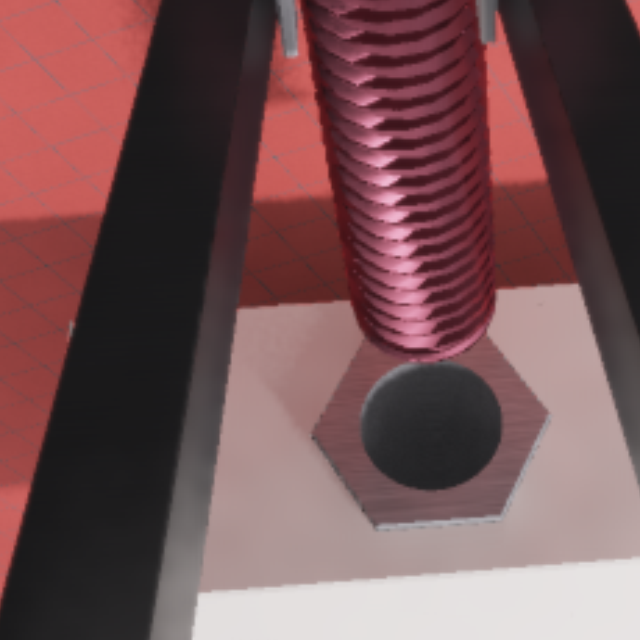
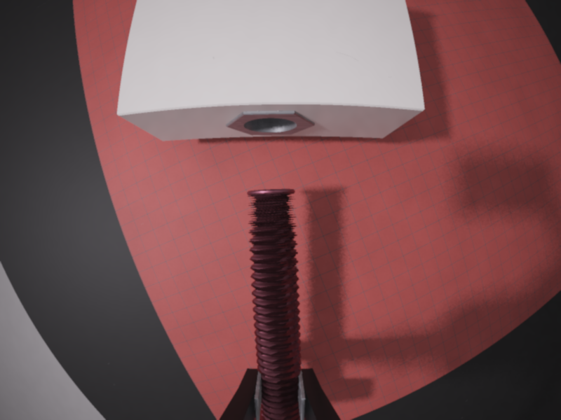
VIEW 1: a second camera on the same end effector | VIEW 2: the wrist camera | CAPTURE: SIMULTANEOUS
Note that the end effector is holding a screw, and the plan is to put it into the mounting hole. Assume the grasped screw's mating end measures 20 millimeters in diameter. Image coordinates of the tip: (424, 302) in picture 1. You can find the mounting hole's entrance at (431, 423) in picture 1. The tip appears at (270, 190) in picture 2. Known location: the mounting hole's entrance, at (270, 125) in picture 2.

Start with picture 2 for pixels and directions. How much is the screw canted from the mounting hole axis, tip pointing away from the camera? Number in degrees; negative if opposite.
-1
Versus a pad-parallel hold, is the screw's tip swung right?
no
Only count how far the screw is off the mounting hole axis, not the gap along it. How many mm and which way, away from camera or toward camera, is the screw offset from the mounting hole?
5.3 mm away from the camera.
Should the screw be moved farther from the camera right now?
No
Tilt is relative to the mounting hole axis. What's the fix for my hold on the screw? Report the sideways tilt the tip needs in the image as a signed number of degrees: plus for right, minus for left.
2°
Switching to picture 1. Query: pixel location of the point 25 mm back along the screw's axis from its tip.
(413, 196)
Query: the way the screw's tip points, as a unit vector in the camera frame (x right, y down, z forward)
[0.06, 0.65, 0.76]
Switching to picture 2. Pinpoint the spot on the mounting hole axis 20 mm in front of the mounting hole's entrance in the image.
(270, 176)
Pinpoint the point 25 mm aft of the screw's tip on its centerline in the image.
(273, 252)
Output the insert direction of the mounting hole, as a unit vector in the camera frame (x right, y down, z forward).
[-0.01, -1.00, -0.01]
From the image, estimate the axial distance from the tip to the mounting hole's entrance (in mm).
25.0
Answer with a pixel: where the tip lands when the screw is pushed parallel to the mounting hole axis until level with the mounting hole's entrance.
(270, 129)
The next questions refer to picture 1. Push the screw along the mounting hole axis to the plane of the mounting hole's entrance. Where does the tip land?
(428, 390)
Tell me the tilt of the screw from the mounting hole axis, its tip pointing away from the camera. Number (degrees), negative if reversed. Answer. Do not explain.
-1
